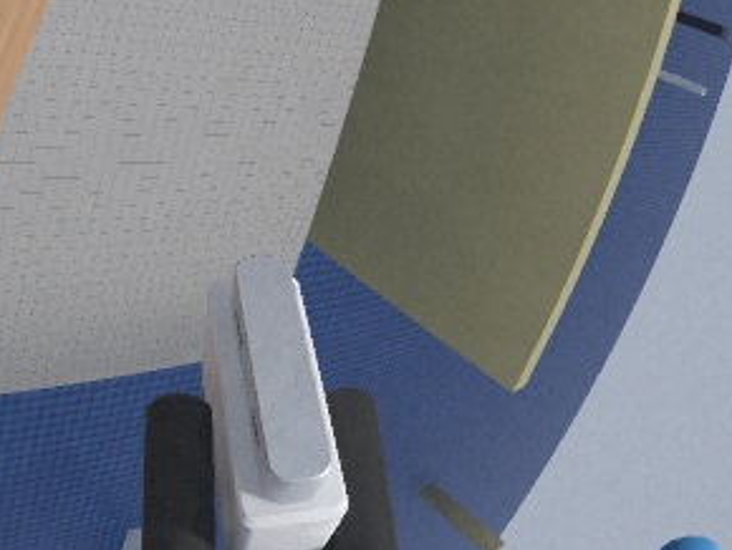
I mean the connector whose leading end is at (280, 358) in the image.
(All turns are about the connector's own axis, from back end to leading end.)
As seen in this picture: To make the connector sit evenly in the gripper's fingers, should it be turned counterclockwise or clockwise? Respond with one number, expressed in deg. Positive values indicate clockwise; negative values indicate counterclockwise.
5.1

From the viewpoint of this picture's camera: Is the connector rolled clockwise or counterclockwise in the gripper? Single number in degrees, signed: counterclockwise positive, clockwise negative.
5.1

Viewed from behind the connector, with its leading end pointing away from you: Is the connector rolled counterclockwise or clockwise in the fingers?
Clockwise

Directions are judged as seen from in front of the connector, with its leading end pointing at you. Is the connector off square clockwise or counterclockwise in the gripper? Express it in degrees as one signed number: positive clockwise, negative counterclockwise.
-5.1
